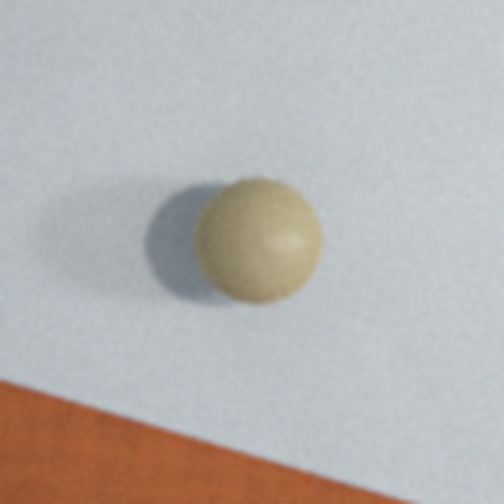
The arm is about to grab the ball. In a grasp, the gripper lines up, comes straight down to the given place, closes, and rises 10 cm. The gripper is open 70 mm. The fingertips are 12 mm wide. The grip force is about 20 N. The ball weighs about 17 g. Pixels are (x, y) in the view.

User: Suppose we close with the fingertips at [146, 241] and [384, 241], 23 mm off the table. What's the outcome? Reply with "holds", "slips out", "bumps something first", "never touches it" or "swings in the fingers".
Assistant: holds
